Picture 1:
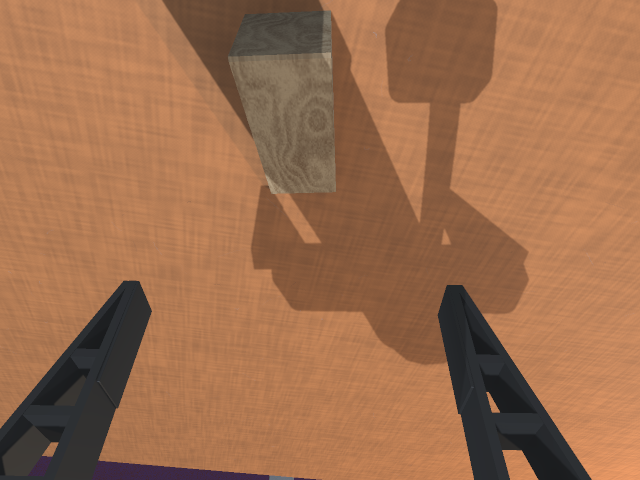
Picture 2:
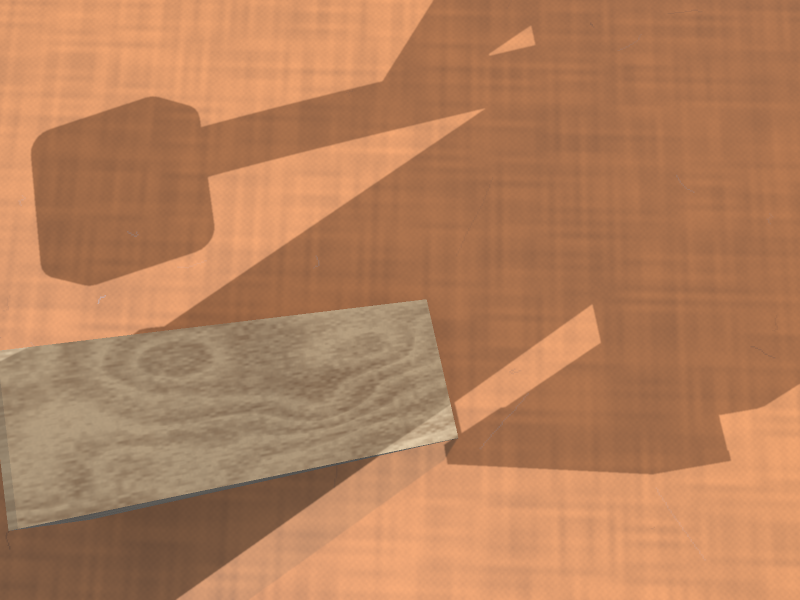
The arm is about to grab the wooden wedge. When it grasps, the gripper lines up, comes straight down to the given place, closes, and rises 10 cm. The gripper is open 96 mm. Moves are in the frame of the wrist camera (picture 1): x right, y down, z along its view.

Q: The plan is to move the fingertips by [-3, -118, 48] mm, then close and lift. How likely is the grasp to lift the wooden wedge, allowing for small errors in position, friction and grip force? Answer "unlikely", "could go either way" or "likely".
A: could go either way

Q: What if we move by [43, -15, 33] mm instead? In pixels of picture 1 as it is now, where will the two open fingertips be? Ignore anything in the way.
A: [284, 247] and [526, 250]

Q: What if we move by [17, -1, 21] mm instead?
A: [214, 286] and [472, 290]
